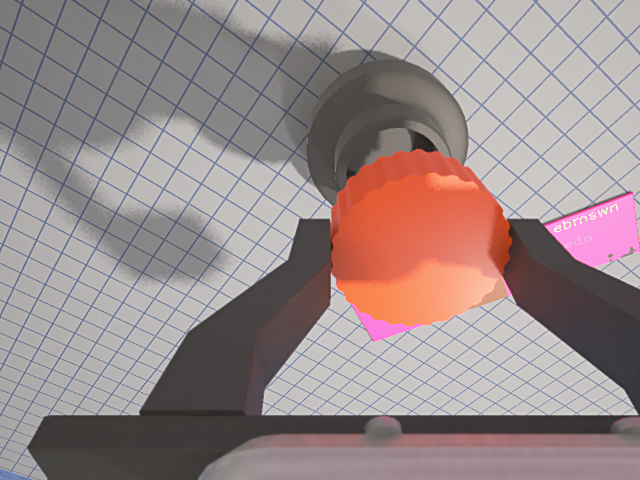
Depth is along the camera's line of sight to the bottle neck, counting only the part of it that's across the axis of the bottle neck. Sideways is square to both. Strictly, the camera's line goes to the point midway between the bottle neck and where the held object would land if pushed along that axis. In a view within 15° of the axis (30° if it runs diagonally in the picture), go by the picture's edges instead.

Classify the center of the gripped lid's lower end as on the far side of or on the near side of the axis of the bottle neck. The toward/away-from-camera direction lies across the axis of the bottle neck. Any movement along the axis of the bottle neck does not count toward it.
Far side
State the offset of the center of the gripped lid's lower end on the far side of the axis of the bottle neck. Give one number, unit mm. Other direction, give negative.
1.5
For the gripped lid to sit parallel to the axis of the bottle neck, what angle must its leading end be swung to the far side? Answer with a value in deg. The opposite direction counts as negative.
-2.4
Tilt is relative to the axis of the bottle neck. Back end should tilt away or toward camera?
away
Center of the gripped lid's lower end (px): (408, 226)
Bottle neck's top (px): (394, 174)
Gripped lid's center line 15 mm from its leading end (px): (418, 254)
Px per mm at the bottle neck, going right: 2.9
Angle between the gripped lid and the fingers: 5.1°
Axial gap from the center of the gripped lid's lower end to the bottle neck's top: 32.0 mm
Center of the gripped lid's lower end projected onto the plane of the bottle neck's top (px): (393, 179)
